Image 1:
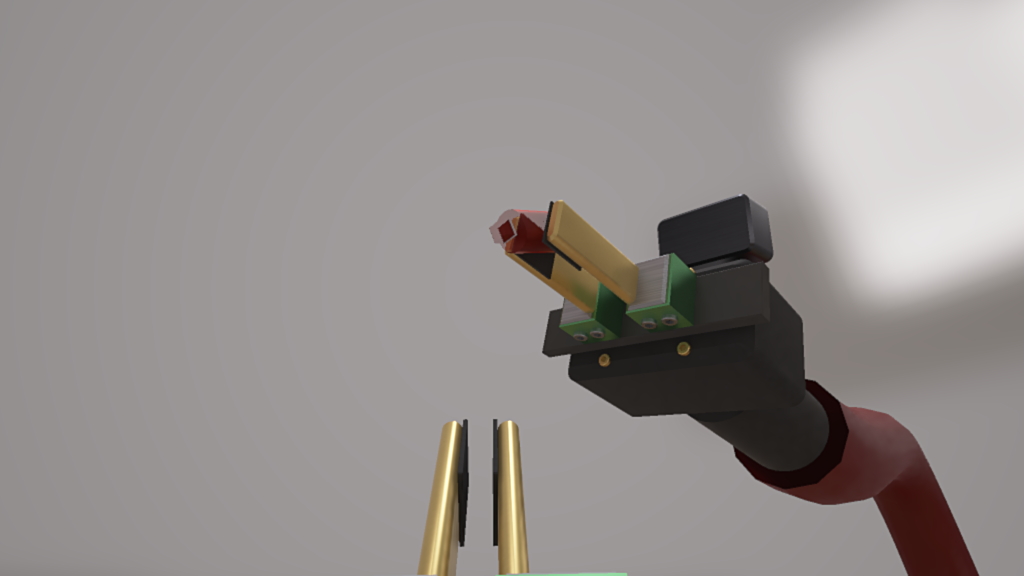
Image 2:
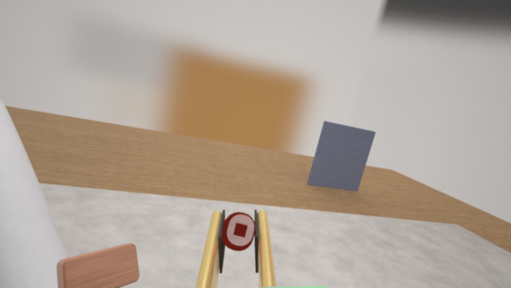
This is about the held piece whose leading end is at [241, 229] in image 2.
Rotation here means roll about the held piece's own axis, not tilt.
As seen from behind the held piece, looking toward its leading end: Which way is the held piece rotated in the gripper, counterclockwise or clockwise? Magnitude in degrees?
14° clockwise
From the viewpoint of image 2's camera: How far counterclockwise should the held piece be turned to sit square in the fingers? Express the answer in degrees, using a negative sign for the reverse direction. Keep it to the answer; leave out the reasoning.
+14
